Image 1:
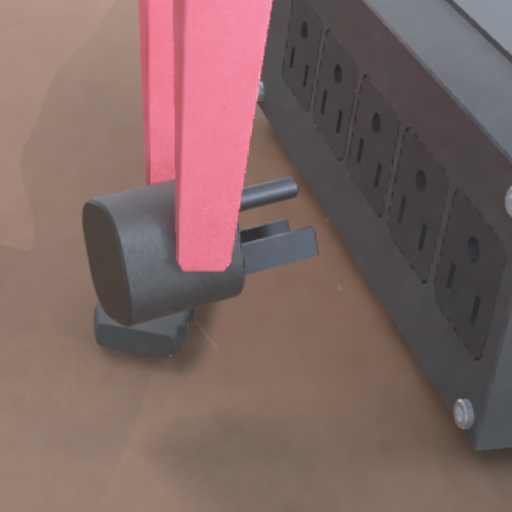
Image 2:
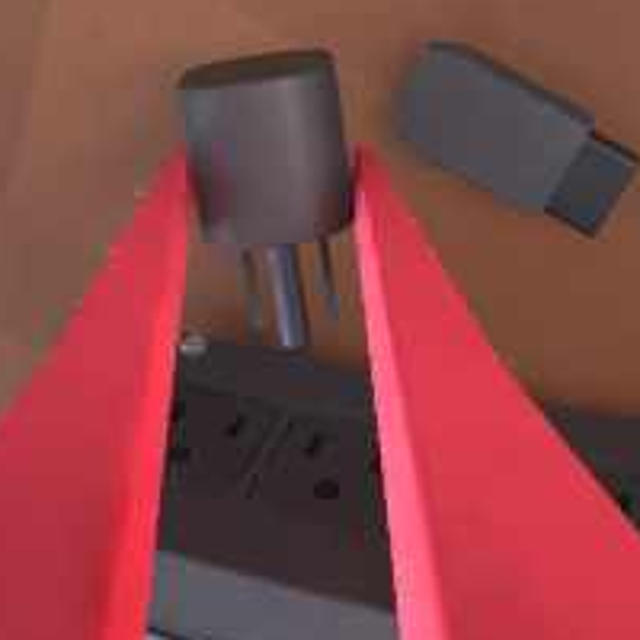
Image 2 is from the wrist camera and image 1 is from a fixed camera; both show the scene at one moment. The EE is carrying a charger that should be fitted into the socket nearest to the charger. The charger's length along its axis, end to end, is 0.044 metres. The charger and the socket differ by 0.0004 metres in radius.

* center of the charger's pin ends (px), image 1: [298, 213]
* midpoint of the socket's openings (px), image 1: [416, 204]
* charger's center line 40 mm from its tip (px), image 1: [124, 257]
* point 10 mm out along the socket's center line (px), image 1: [375, 205]
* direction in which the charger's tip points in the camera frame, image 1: [0.89, -0.21, 0.39]
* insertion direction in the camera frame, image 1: [0.95, -0.02, 0.30]
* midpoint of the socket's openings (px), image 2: [338, 469]
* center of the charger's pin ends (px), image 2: [297, 330]
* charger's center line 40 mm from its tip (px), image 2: [259, 93]
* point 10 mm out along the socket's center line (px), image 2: [338, 426]
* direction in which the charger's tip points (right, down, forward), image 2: [0.15, 0.95, 0.25]
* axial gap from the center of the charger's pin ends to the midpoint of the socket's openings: 31 mm
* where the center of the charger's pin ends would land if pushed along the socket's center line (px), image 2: [300, 470]
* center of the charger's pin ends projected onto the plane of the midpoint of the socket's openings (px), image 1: [429, 209]
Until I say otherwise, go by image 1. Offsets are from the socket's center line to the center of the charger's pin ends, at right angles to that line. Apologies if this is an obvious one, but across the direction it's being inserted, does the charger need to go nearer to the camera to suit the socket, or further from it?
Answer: further
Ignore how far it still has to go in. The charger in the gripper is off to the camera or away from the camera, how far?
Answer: To the camera, 7 mm.
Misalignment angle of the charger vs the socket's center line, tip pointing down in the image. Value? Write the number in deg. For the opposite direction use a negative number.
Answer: -11
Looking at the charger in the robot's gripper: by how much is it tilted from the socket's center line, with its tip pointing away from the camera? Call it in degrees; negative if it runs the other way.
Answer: 6
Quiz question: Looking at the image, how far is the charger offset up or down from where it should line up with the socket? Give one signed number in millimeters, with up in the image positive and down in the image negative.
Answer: -1 mm
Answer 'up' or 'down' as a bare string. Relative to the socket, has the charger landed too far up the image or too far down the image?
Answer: down
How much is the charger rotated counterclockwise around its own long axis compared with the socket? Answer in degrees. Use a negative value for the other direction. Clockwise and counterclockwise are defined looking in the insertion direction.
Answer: 22
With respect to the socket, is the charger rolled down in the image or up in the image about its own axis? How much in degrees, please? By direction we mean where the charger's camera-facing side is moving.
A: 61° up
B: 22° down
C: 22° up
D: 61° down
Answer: C
